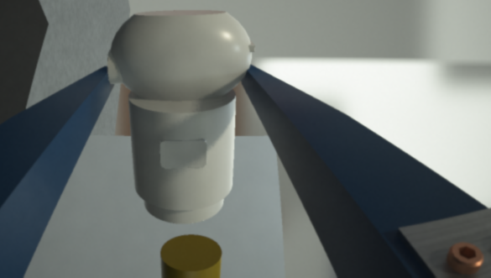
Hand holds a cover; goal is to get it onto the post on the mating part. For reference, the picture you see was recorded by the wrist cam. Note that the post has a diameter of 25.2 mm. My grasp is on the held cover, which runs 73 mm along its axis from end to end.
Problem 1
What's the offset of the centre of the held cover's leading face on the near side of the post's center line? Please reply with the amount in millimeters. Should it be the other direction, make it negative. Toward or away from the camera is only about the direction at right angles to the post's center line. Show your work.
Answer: Leading end at (183, 200), post at (191, 251)
Gap along the axis ≈ 21.8 mm
Pushed straight on, it lands at (183, 243)
Its miss has a component of 7.9 px to the far side
Scale that way ≈ 1.43 px/mm
Offset = 7.9 / 1.43 = 5.5 mm
Final answer: -5.5
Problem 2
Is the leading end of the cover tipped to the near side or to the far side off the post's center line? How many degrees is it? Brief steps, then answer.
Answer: If it were straight, the cover would be seen about 59° from end-on
It's seen about 56° from end-on
Its back end leans 59 - 56 = 3° to the near side, so its leading end points to the far side
Final answer: 3 deg to the far side
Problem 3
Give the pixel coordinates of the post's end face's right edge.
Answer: (221, 251)
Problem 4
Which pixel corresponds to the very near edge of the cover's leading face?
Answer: (183, 224)
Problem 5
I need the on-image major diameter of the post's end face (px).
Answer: 61
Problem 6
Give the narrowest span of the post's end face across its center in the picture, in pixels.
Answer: 37
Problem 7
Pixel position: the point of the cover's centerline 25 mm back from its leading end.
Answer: (182, 144)
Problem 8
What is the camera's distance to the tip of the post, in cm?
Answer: 16.4 cm
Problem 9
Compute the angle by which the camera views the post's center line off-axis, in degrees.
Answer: 52
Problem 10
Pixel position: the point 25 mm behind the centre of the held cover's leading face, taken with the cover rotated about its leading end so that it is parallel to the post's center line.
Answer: (183, 142)
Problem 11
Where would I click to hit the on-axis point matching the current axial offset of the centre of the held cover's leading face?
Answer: (191, 207)
